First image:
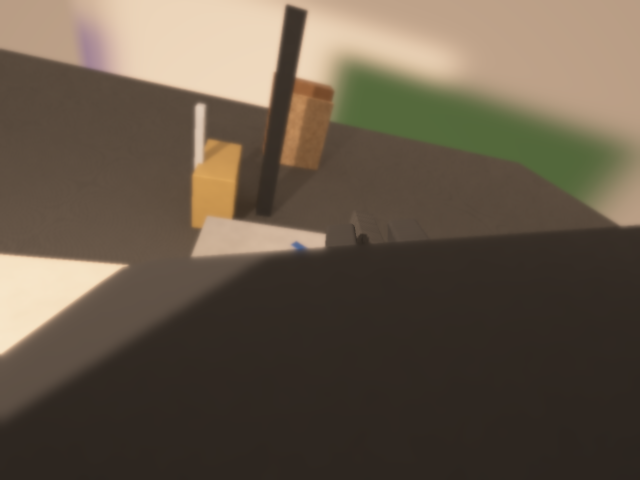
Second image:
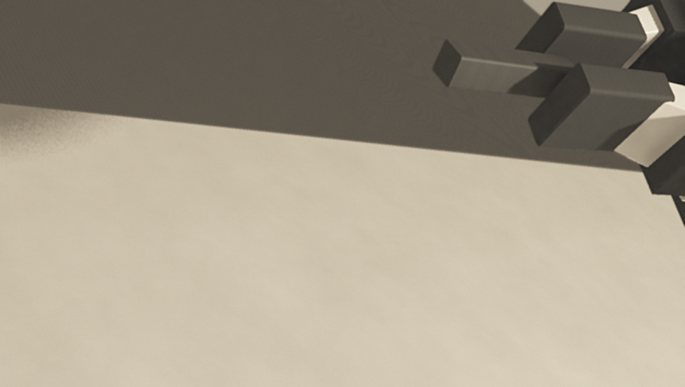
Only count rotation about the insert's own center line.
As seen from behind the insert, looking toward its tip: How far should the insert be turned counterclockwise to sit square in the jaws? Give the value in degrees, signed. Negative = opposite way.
20
